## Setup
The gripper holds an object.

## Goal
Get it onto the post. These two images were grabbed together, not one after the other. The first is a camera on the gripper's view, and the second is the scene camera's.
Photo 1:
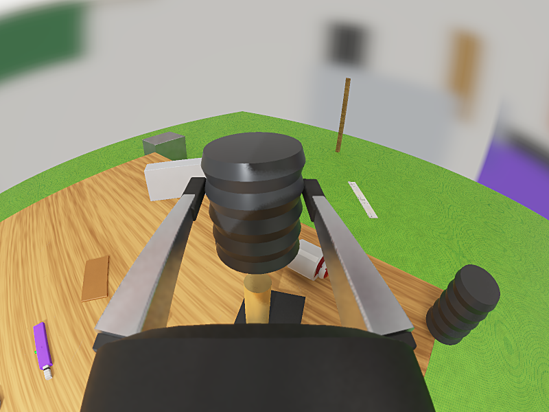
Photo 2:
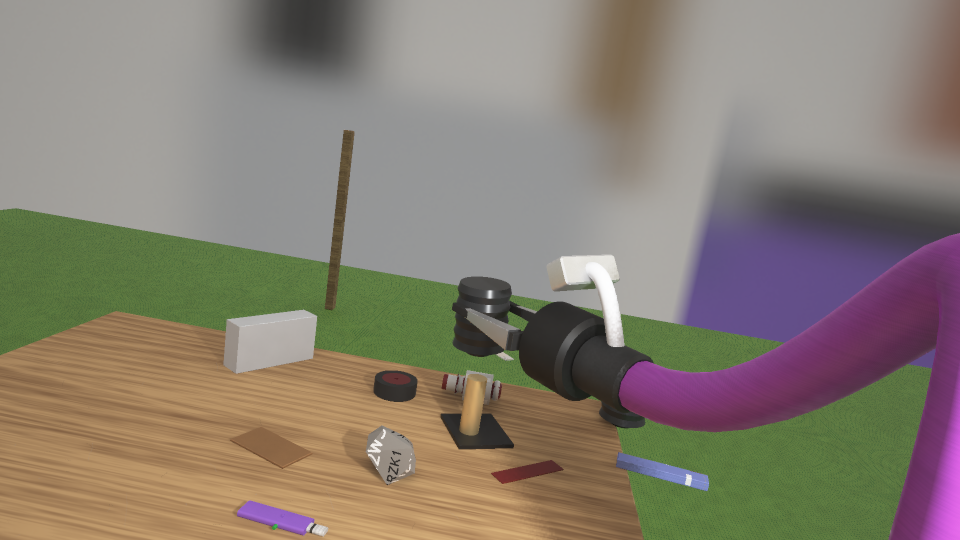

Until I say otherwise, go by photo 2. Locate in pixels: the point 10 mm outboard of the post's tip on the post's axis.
(478, 369)
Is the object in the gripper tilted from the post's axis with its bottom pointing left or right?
right
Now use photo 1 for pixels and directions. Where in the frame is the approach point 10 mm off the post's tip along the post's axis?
(257, 273)
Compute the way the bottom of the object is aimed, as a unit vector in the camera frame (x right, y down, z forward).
[0.00, 0.84, 0.54]
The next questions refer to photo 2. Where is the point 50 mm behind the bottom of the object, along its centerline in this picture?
(482, 308)
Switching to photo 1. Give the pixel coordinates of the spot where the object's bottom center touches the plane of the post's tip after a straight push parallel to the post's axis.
(257, 275)
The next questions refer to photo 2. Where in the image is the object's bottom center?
(478, 352)
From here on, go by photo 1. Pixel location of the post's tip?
(257, 281)
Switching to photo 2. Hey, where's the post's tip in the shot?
(477, 377)
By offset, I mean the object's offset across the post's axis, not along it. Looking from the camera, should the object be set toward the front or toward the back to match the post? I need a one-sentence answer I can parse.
It should be set toward the front.
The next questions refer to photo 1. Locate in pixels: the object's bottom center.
(258, 251)
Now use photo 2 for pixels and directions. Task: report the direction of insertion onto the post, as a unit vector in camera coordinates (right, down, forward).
[-0.15, 0.97, 0.21]
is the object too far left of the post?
yes
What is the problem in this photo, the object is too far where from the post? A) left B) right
A
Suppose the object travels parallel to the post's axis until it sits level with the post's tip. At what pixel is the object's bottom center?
(474, 375)
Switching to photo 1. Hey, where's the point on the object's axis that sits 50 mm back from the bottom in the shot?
(254, 189)
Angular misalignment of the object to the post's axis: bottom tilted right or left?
right
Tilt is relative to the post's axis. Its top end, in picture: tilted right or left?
left
